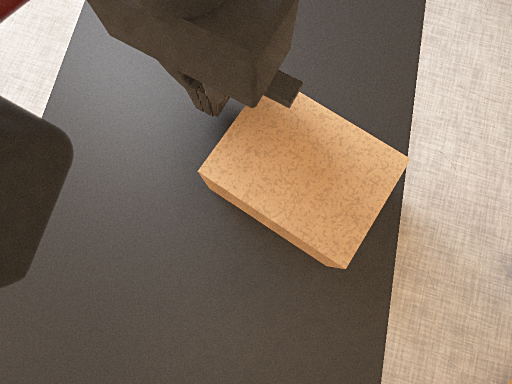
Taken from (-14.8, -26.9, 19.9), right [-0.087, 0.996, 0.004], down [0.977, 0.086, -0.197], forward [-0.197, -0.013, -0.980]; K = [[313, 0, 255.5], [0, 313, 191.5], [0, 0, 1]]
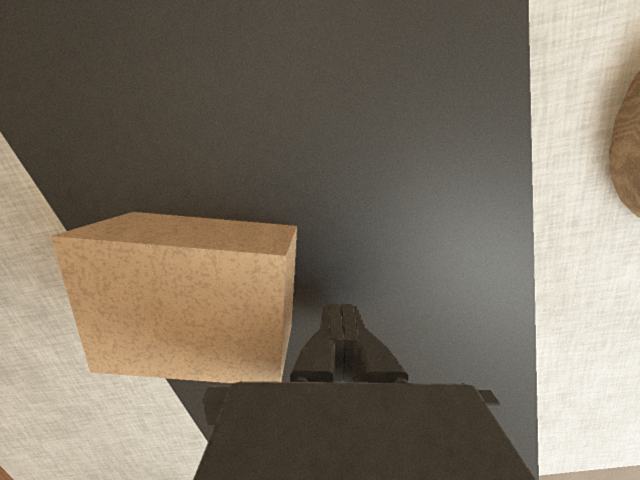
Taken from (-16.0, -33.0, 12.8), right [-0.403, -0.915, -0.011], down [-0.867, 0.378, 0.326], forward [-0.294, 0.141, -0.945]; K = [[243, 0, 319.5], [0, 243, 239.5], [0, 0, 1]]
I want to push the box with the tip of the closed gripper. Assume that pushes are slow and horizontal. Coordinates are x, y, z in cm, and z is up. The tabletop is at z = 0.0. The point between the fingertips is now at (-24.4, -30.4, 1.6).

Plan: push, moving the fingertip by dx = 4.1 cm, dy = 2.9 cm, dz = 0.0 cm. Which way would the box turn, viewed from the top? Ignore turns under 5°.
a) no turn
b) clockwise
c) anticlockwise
c
